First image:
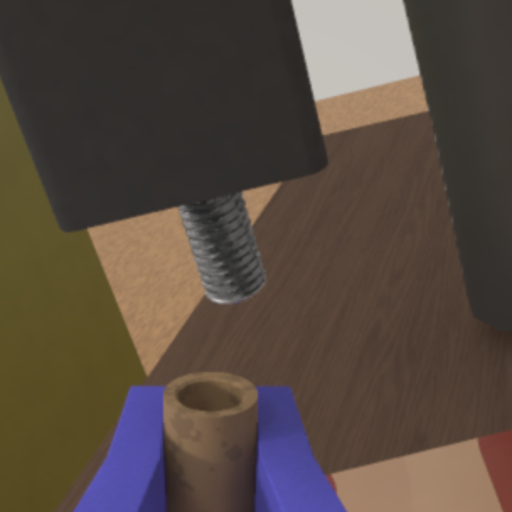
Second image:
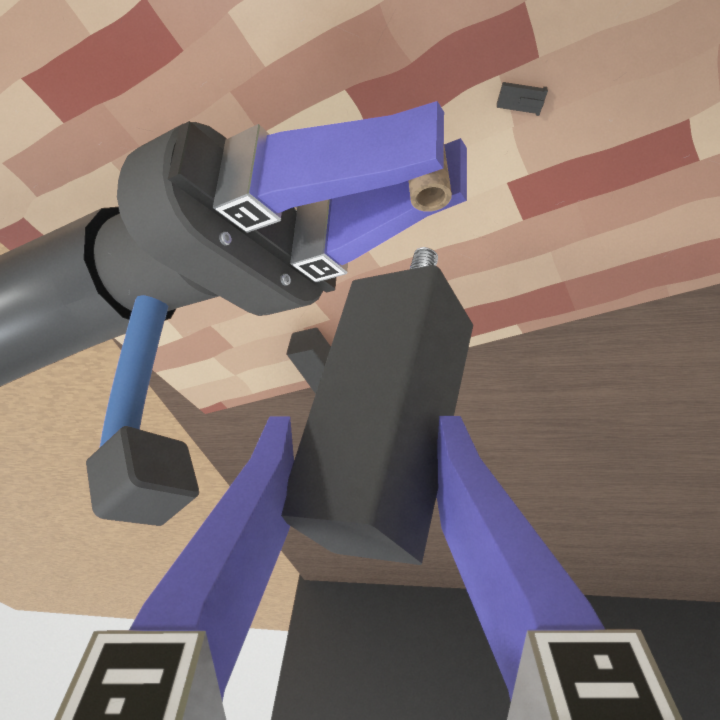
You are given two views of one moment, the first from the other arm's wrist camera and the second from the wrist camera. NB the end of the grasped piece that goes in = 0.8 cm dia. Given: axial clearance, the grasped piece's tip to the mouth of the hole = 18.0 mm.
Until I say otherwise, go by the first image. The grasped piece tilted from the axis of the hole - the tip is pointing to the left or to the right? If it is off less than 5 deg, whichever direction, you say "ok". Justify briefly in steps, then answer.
Tip at x=236, y=286
30 mm back along its center line: x=167, y=60
If it were straight, that would be at x=239, y=37
The difference has a component of 70.6 px to the left
At about 9.16 px/mm, that's 70.6 / 9.16 = 7.7 mm
Its back end leans asin(7.7 / 30) = 15° that way, so its tip points to the right
=> right
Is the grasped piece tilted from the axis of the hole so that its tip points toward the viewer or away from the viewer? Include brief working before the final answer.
If it were straight, the grasped piece would be seen about 68° from end-on
It's seen about 57° from end-on
Its back end leans 68 - 57 = 11° toward the viewer, so its tip points away from the viewer
=> away
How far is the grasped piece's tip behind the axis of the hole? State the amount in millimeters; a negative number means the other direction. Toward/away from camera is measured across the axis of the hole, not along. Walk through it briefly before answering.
The first image: tip at x=236, y=286, hole at x=210, y=393
The second image: tip at x=426, y=255, hole at x=431, y=198
Let g be the gap along the axis, d the offset away from the first image's camera, and s the offset to the right in the first image
s ≈ 3.3 mm
In the first image it looks 13.3 mm out along the axis: 0.88 g + 0.48 d - 0.01 s = 13.3
In the second image it looks -3.8 mm across the axis (right is positive): 0.94 d + 0.35 s = -3.8
Solving: g = 18.0 mm, d = -5.3 mm
=> -5.3
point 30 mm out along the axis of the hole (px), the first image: x=210, y=181
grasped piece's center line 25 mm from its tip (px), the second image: x=409, y=317
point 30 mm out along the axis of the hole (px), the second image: x=441, y=277
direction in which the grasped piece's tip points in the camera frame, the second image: [0.26, -0.82, 0.51]
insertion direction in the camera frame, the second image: [-0.05, -0.91, 0.42]
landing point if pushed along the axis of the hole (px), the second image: x=420, y=210
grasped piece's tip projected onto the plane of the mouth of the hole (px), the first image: x=234, y=412
